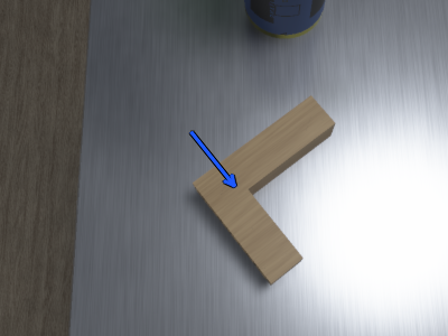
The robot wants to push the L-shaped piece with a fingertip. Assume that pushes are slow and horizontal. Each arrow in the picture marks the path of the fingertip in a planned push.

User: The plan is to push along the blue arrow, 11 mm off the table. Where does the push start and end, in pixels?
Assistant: From [191, 132] to [234, 185]

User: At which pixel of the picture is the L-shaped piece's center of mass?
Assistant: [263, 186]

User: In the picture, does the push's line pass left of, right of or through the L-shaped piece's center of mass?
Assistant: Left of it

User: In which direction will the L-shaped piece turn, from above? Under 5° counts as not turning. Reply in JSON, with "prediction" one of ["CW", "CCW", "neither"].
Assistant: {"prediction": "CCW"}
